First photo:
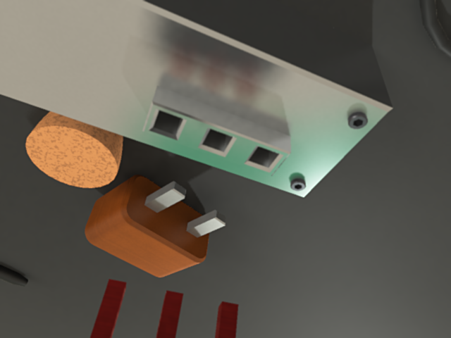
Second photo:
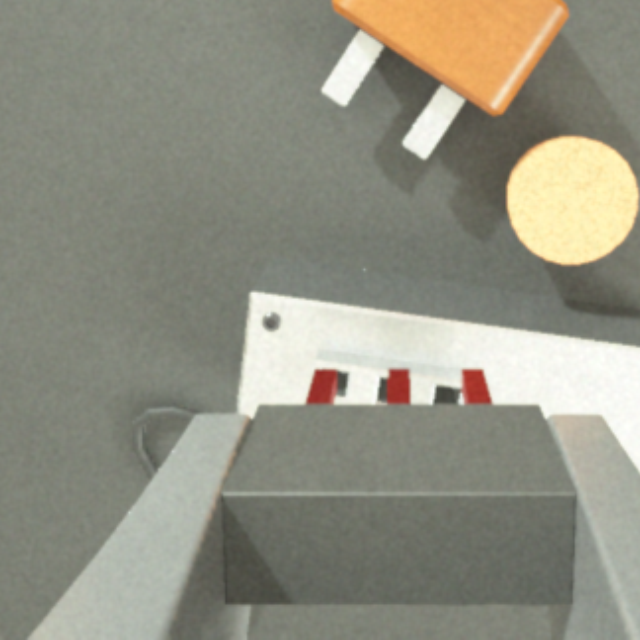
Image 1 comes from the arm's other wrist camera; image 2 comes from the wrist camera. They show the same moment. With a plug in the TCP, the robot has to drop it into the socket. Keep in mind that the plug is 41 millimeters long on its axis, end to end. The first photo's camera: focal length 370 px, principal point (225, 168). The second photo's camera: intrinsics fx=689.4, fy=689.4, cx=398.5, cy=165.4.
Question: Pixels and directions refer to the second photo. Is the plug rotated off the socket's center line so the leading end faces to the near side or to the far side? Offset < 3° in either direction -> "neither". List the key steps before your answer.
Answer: If it were straight, the plug would be seen about 26° from end-on
It's seen about 25° from end-on
Its back end leans 26 - 25 = 1° to the near side, so its leading end points to the far side
Final answer: neither

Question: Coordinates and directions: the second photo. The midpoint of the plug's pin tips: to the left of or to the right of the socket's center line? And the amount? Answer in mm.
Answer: 1.5 mm right

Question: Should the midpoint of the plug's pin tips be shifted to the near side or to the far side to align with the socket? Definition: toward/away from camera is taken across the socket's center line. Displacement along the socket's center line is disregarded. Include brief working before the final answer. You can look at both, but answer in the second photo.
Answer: The second photo: leading end at (399, 378), socket at (390, 392)
The first photo: leading end at (173, 294), socket at (216, 142)
Let g be the gap along the axis, d the offset away from the second photo's camera, and s the offset to the right in the second photo
s ≈ 1.5 mm
In the second photo it looks -2.3 mm out along the axis: 0.46 g + 0.89 d - 0.01 s = -2.3
In the first photo it looks 33.3 mm out along the axis: 0.7 g - 0.7 d - 0.11 s = 33.3
Solving: g = 29.8 mm, d = -18.0 mm
Final answer: Far side

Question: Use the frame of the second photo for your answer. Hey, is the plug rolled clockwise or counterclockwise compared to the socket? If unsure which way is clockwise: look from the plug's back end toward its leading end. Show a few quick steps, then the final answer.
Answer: Across its leading end, its midline runs from (315, 378) to (482, 378)
Matched to the socket, that would run from (315, 366) to (481, 389)
So it's rolled about 8° counterclockwise
Final answer: Counterclockwise
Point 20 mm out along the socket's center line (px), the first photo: (206, 214)
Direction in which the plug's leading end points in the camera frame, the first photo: [0.10, -0.76, 0.65]
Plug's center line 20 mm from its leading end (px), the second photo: (399, 443)
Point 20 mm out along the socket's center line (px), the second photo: (387, 445)
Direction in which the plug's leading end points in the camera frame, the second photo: [0.00, -0.13, 0.99]
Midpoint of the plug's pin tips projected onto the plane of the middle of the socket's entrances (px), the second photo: (400, 312)
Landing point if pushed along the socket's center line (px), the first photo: (194, 186)

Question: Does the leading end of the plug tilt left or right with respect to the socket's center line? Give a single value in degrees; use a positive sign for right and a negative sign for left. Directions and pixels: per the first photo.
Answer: 1
